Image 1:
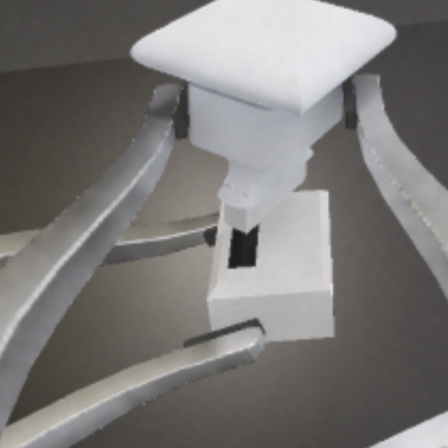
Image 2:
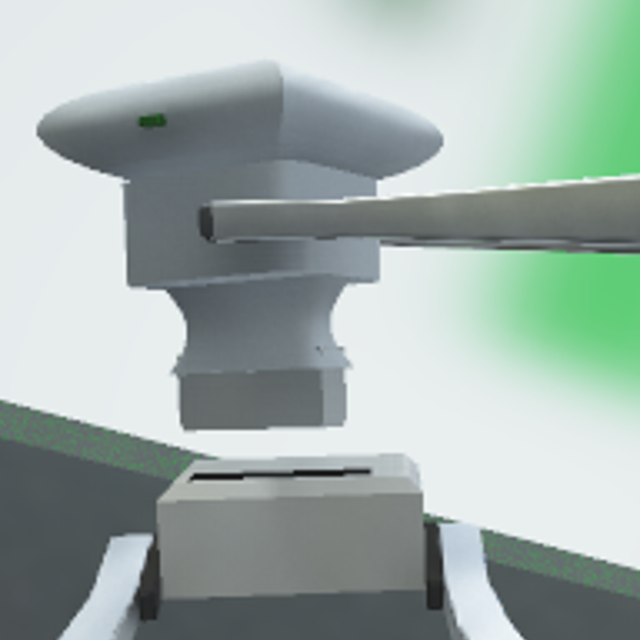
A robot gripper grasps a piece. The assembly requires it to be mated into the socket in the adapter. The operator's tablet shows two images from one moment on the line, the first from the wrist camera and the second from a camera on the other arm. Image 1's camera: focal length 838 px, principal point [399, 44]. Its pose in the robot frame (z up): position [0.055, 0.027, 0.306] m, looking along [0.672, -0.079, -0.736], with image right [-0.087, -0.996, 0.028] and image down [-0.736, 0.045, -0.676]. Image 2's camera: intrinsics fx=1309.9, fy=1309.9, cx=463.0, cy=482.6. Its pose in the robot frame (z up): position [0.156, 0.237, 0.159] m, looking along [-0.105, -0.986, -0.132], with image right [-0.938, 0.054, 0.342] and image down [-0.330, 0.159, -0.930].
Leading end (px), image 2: [262, 428]
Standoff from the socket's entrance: 6.1 mm

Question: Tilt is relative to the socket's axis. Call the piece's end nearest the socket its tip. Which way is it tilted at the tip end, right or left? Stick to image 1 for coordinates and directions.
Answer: left

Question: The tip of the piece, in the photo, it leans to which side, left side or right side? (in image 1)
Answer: left
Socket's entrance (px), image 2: [281, 474]

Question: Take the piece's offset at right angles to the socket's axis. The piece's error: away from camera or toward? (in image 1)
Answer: Away from the camera.

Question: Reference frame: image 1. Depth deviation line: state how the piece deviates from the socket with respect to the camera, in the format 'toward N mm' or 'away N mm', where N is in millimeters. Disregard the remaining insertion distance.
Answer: away 2.2 mm

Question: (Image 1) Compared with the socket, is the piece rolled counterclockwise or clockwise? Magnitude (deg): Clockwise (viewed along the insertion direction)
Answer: 31.2° clockwise

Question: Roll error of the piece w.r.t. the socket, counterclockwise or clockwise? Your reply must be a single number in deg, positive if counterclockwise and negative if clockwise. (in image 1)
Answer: -31.2
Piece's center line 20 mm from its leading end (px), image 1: [268, 130]

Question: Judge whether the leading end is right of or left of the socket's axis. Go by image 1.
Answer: Right

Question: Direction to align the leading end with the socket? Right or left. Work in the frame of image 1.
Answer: Left

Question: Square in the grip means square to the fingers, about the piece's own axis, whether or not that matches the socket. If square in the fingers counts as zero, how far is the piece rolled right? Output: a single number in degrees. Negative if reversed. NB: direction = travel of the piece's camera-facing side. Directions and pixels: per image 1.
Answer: -31.2
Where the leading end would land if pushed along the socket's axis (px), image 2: [264, 469]
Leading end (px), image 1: [266, 201]
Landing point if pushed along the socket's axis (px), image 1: [268, 222]
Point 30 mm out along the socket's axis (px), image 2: [271, 263]
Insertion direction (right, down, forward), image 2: [0.02, 0.99, 0.16]
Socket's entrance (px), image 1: [245, 231]
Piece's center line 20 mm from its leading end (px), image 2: [256, 292]
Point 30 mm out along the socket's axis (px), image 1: [233, 124]
